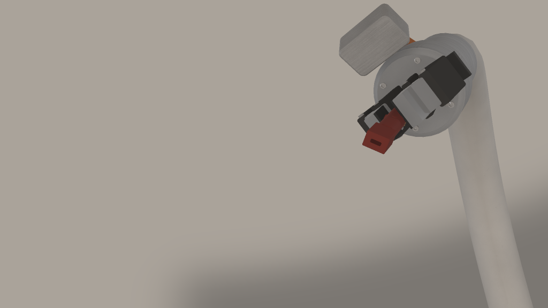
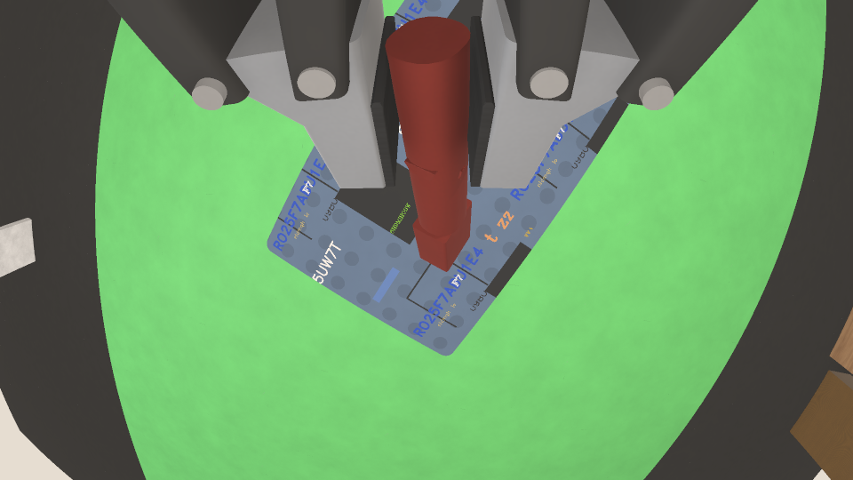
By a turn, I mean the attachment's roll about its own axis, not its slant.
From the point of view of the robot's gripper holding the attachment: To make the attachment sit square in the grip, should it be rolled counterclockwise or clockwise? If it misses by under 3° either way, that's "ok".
counterclockwise
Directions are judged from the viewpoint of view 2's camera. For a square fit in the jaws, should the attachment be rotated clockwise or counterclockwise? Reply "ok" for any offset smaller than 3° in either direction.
counterclockwise
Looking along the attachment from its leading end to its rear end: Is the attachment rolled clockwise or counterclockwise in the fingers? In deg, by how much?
32° counterclockwise
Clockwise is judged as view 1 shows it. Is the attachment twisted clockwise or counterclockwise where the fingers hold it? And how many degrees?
32° counterclockwise
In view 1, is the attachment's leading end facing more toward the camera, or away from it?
toward
